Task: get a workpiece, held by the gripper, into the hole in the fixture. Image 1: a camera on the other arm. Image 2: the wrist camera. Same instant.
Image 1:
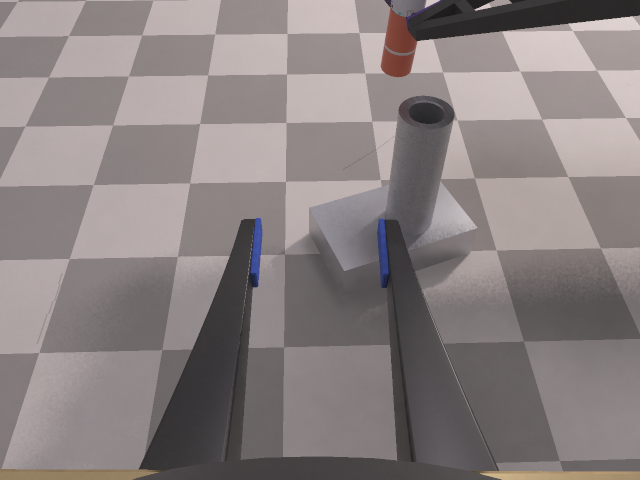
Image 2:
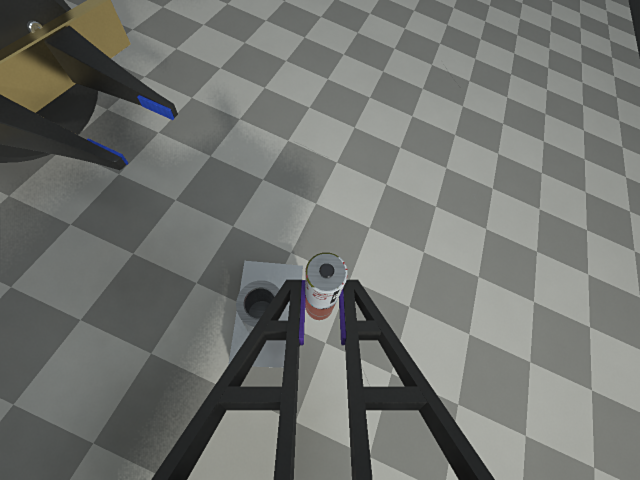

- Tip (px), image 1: (395, 68)
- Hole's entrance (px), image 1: (426, 112)
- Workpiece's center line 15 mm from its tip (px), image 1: (403, 29)
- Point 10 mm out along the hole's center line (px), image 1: (431, 85)
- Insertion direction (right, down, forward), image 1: [-0.01, 0.66, 0.75]
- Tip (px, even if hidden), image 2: (319, 306)
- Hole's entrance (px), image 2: (260, 303)
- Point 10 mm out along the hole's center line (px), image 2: (259, 297)
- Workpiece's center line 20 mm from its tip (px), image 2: (321, 294)
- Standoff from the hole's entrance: 2.8 mm
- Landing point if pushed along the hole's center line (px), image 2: (318, 307)
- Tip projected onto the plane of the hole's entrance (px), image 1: (395, 75)

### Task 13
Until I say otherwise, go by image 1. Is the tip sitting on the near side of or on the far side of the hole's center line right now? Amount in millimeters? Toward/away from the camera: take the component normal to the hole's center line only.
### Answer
19.0 mm to the far side

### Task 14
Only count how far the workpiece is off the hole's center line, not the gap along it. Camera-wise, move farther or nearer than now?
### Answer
Nearer

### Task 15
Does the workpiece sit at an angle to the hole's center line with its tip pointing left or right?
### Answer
Left

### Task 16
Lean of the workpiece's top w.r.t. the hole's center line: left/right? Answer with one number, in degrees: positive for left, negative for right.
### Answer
-4

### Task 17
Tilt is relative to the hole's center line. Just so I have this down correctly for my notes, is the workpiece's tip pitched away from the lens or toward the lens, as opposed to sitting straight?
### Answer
Away
